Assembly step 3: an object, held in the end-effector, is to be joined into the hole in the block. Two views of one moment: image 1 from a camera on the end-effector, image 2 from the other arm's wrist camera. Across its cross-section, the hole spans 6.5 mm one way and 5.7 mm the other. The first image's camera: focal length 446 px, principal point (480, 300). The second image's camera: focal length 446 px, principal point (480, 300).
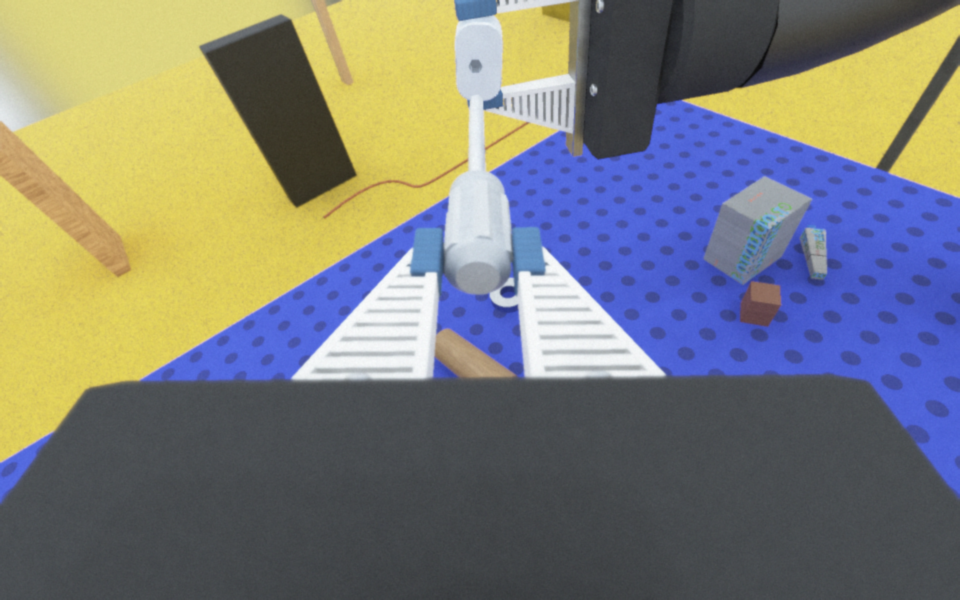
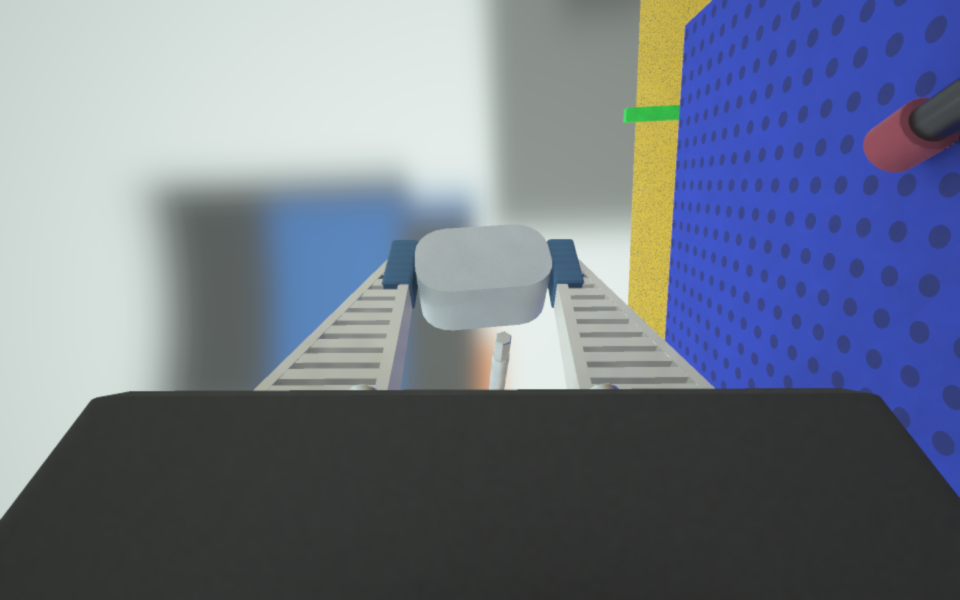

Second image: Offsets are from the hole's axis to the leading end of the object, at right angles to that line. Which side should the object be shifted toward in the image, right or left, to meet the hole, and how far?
Left, 6.2 mm
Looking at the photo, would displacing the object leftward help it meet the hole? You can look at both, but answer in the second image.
Yes
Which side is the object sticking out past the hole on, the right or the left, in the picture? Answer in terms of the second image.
right
